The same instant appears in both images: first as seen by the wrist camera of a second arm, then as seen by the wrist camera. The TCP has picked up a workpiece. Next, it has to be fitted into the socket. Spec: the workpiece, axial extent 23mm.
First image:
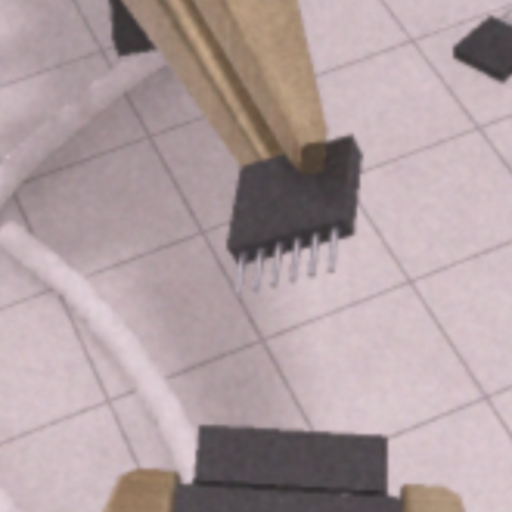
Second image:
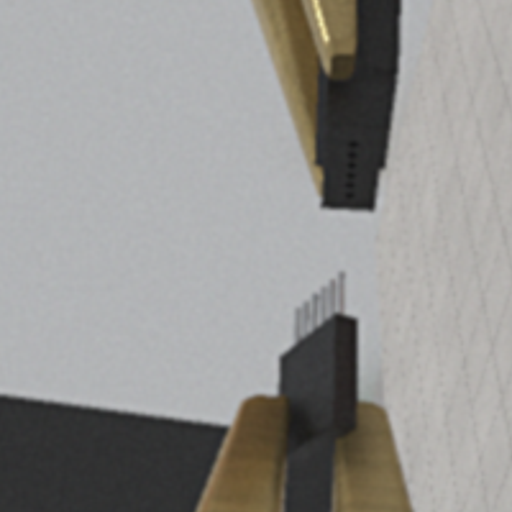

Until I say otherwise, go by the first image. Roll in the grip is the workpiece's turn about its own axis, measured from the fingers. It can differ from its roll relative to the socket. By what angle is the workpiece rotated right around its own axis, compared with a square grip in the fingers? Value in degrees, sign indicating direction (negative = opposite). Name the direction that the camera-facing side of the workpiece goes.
-26.8

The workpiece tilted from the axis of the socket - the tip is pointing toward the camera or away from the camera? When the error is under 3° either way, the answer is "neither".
neither

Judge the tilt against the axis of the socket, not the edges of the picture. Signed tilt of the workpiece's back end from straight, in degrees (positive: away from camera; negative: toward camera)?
+1.9°

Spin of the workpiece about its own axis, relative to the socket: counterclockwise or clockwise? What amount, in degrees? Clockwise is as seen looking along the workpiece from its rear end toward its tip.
clockwise, 26.8°

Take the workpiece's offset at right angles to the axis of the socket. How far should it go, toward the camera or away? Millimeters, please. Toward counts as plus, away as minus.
-3.7 mm

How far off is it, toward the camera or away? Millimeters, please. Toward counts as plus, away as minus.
+3.7 mm

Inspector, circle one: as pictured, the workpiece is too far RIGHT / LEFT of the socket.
Left

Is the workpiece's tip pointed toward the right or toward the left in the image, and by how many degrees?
Toward the left, 2.9°

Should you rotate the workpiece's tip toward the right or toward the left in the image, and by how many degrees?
Toward the right, 2.9°
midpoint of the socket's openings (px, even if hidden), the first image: [292, 450]
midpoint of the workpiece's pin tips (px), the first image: [283, 282]
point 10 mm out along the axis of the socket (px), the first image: [296, 382]
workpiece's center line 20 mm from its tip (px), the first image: [299, 173]
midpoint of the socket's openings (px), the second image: [351, 171]
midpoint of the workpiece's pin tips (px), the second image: [318, 291]
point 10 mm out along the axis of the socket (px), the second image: [348, 227]
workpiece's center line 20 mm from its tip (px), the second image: [315, 425]
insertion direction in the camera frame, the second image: [0.06, -0.89, 0.45]
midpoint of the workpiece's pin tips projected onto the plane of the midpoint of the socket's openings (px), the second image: [327, 160]
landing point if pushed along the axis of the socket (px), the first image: [272, 429]

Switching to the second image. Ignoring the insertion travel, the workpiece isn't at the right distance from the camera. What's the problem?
It's too close to the camera.

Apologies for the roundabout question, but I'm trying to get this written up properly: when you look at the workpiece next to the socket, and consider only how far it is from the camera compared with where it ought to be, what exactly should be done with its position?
Move it farther from the camera
